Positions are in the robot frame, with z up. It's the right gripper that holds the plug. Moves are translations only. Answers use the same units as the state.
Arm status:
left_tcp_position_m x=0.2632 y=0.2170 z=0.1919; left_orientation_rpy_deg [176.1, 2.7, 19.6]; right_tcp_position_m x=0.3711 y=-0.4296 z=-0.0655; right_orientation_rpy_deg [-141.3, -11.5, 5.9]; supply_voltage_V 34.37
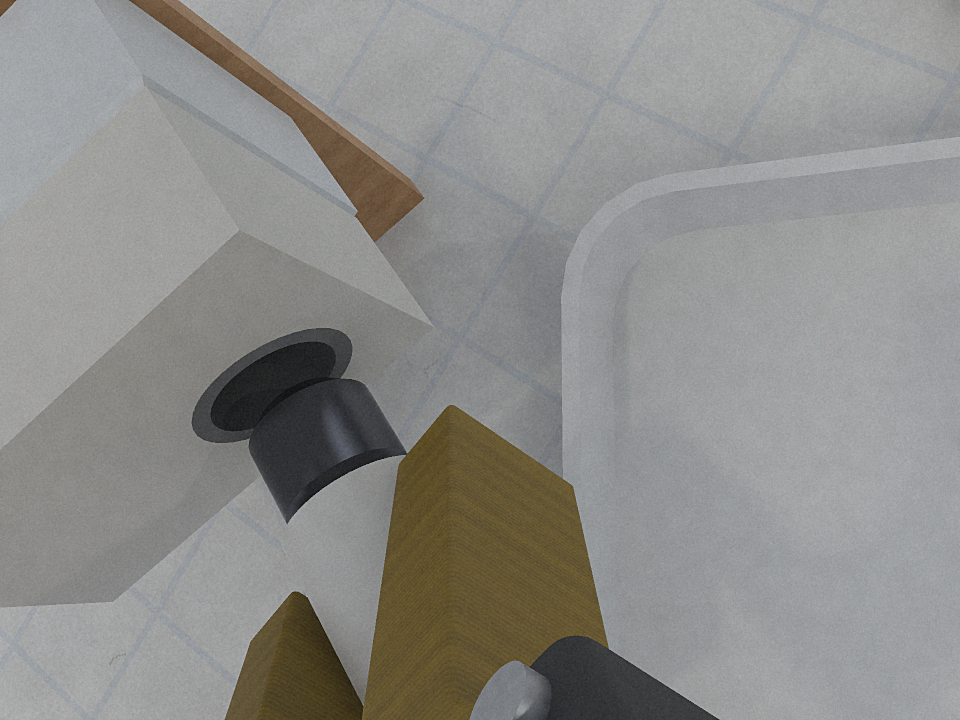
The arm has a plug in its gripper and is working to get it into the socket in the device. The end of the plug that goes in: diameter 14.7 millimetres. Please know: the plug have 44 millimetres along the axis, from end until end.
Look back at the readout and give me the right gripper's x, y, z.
x=0.3711 y=-0.4296 z=-0.0655
